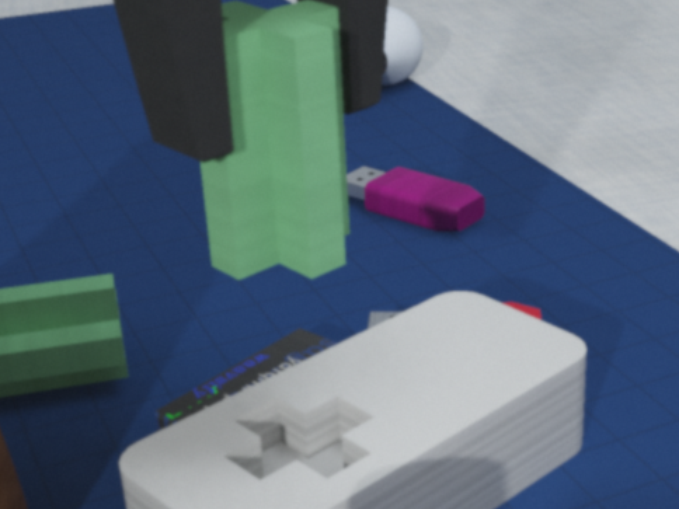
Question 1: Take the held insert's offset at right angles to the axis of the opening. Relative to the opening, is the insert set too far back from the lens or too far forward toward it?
Too far forward toward the lens, 0.9 mm.
